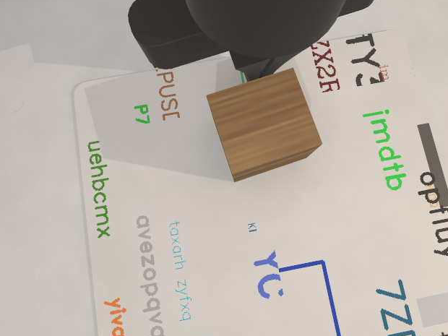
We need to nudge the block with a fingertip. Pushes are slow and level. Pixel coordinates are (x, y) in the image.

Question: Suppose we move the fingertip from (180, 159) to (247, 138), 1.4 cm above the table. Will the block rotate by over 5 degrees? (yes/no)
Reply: no
